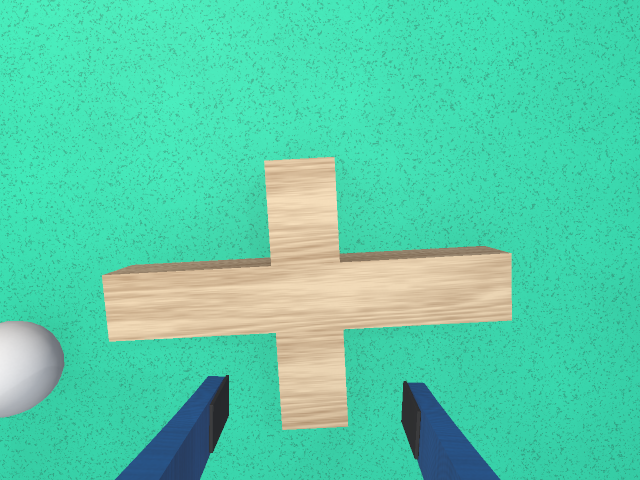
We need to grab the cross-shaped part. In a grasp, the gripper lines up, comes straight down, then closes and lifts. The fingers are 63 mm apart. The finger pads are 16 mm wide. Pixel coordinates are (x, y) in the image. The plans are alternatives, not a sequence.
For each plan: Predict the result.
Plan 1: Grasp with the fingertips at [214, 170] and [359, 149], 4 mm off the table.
It's held firmly, and lifts cleanly.
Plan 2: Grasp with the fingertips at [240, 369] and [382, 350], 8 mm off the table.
It's held firmly, and lifts cleanly.
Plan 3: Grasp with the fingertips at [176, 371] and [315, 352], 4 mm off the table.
A finger hits the cross-shaped part on the way in.
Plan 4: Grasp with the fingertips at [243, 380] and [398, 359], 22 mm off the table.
It's held firmly, and lifts cleanly.
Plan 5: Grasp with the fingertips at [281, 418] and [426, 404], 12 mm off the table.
It's held firmly, and lifts cleanly.
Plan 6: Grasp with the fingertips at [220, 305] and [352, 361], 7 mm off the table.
A finger hits the cross-shaped part on the way in.
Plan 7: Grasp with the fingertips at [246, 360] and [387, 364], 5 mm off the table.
It's held firmly, and lifts cleanly.
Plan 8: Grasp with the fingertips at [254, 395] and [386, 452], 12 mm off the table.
It slips out as the fingers close.
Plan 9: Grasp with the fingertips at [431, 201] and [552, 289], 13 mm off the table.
It slips out as the fingers close.
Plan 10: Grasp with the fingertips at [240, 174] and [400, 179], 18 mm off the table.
It's held firmly, and lifts cleanly.
